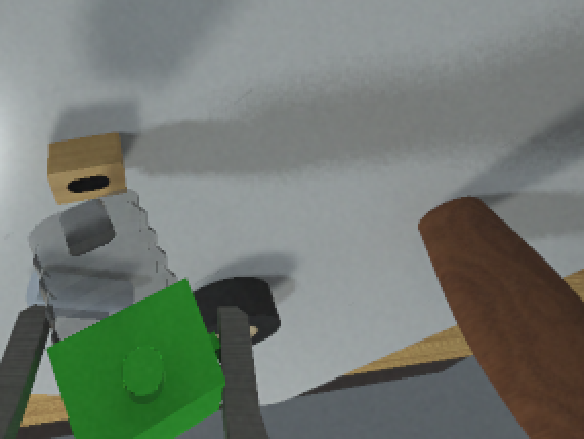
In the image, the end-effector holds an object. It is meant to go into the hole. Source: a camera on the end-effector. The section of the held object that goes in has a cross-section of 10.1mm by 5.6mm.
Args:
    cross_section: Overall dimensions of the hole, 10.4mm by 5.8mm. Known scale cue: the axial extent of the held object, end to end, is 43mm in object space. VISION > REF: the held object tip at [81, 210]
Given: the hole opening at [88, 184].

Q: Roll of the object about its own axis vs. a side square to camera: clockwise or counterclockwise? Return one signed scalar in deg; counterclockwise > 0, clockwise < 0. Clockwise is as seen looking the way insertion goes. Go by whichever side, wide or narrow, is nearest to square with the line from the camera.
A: -3

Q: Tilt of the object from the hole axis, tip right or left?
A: left

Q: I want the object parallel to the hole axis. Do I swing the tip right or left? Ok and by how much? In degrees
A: right, 15°
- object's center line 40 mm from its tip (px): [152, 412]
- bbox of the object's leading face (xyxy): [60, 198, 102, 222]

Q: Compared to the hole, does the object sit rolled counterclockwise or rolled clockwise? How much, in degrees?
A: clockwise, 3°

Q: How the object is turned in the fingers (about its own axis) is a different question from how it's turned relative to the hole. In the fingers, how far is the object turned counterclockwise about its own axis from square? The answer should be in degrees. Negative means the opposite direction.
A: -2
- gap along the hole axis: 9 mm
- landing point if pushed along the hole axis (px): [80, 175]

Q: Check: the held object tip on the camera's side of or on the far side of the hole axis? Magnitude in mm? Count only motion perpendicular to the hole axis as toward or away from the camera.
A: camera's side, 4 mm

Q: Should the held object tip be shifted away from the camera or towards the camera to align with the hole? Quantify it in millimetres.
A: away, 4 mm
